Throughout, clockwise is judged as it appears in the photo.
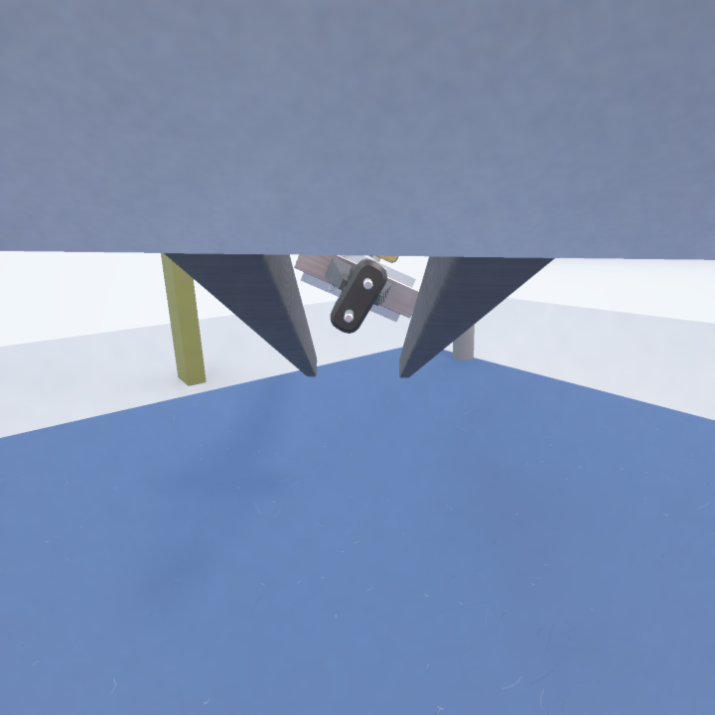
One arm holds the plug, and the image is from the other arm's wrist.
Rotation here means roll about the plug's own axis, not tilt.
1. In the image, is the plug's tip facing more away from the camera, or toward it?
toward
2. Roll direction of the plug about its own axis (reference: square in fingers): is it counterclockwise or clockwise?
clockwise
